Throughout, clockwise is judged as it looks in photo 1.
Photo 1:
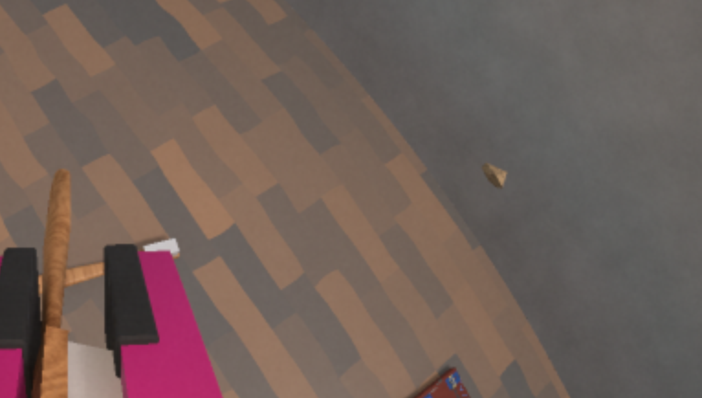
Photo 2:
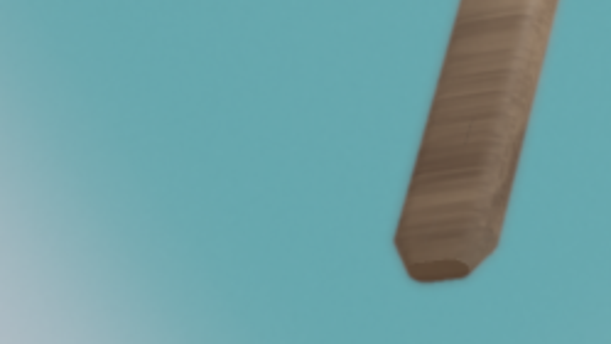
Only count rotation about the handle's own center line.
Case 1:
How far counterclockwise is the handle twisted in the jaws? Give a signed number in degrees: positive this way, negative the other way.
-16.3
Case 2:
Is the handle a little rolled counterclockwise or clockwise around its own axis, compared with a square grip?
Clockwise
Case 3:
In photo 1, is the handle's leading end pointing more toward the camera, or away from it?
Away
